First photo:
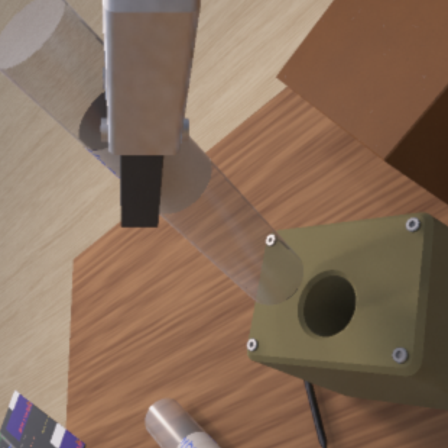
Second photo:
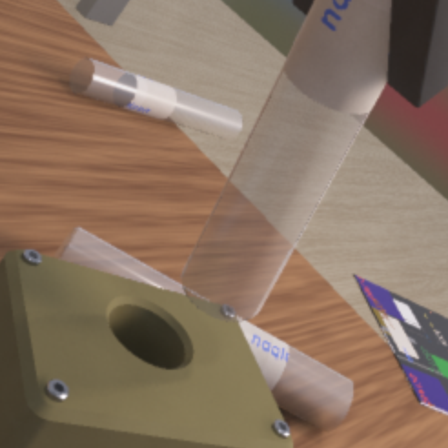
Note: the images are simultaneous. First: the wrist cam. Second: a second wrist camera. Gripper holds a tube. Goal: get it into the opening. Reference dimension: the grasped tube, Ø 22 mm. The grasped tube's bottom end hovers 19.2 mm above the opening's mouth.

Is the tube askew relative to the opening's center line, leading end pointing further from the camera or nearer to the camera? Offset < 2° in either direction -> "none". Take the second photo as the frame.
Further

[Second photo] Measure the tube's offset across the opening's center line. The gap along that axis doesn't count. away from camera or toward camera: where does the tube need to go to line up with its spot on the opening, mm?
toward camera, 1.7 mm

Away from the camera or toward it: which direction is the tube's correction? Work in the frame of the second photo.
Toward the camera.

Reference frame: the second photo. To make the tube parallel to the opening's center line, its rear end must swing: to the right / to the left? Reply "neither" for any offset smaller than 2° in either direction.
Right

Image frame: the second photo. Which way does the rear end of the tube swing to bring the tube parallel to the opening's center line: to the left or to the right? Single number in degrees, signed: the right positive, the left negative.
8
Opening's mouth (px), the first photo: [326, 304]
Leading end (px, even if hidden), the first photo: [275, 277]
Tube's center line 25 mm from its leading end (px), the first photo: [242, 244]
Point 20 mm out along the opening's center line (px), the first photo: [288, 286]
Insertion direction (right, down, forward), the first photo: [0.79, 0.39, 0.47]
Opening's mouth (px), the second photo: [150, 331]
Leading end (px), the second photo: [221, 290]
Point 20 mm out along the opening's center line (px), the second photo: [195, 271]
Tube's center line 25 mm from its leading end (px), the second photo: [259, 216]
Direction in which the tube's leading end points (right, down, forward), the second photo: [-0.43, 0.82, 0.37]
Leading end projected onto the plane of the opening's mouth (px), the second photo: [179, 347]
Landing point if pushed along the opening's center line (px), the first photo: [310, 294]
